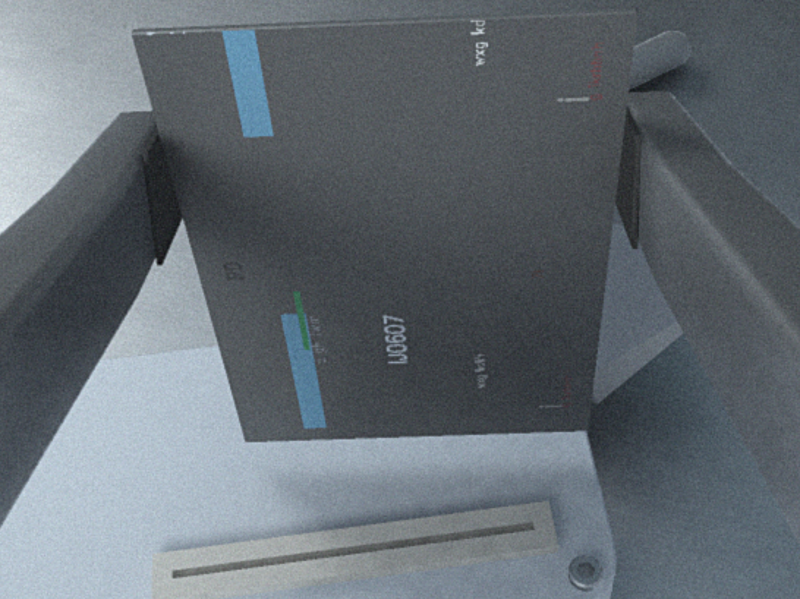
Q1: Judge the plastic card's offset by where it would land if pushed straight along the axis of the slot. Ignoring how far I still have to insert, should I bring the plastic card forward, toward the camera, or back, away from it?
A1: I should bring it forward.
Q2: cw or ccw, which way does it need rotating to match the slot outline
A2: ccw
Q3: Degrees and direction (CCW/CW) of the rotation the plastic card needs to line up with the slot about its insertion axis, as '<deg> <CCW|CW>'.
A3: 6 CCW
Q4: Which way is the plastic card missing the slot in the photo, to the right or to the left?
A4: It's missing it to the right.
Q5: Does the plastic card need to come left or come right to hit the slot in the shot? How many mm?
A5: Left, 11.4 mm
